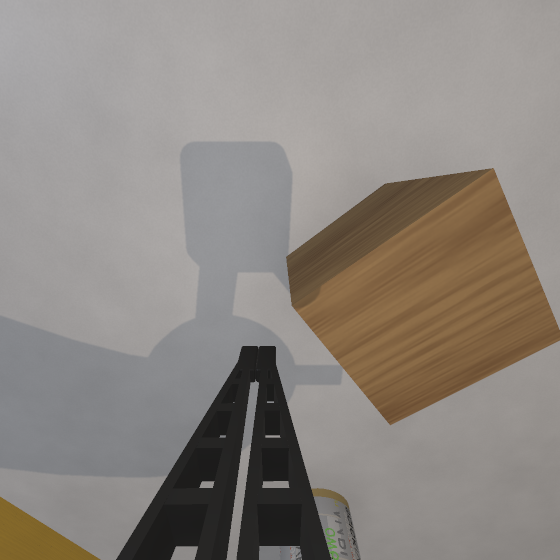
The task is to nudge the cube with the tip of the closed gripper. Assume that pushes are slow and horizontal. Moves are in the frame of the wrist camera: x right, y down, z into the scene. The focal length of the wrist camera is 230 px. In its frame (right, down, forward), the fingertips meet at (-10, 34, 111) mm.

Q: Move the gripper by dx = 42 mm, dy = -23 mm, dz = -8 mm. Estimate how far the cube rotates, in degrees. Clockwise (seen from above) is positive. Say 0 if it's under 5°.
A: -20

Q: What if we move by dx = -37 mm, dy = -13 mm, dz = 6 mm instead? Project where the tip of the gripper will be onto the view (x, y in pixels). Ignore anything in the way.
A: (187, 321)
